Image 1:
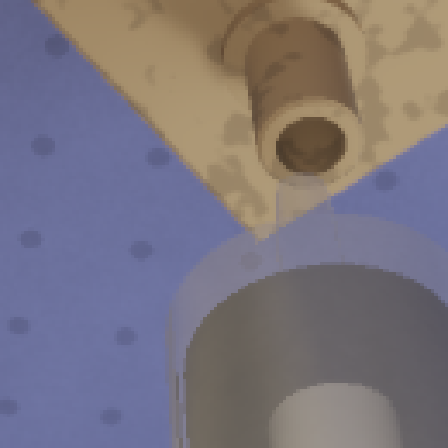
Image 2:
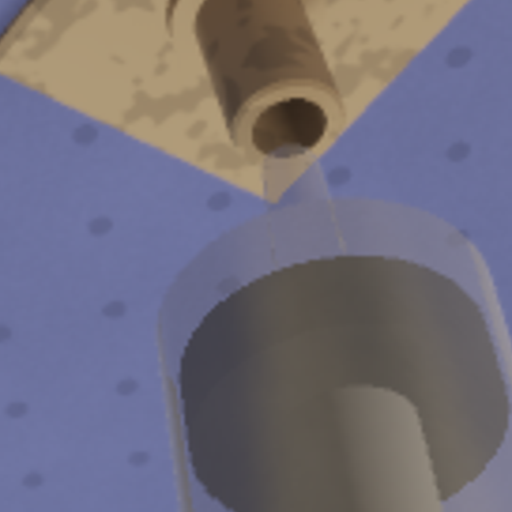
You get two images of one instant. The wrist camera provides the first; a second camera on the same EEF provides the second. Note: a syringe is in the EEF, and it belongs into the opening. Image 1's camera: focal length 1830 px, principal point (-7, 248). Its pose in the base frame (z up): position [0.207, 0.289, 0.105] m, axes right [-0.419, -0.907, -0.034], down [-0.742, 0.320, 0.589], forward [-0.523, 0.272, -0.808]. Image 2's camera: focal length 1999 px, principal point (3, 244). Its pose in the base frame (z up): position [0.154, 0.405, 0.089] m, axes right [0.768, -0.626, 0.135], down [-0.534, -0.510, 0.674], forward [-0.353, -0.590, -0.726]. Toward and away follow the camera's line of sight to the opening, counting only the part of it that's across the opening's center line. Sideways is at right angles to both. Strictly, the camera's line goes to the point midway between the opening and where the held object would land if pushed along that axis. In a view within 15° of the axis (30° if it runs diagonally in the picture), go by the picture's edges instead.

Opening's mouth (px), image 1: (311, 146)
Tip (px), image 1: (301, 193)
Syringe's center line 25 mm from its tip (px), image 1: (331, 413)
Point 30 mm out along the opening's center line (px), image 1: (355, 373)
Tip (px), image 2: (289, 166)
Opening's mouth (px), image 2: (289, 128)
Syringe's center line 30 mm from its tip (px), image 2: (357, 475)
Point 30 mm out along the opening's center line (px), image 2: (396, 412)
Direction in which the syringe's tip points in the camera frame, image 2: [-0.04, -0.69, 0.72]
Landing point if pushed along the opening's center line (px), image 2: (272, 120)
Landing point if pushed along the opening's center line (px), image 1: (294, 157)
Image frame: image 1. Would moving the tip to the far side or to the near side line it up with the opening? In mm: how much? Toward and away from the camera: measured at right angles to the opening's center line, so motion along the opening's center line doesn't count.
Near side, 0.8 mm
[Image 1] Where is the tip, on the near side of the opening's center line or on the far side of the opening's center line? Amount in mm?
Far side, 0.8 mm
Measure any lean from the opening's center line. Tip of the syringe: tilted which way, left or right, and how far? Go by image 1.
2° to the right
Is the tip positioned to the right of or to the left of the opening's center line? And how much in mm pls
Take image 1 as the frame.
Left, 1.5 mm
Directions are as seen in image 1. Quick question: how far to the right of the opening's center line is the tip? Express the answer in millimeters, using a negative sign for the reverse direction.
-1.5
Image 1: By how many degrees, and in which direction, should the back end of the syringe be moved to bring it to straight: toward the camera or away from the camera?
5°, toward the camera
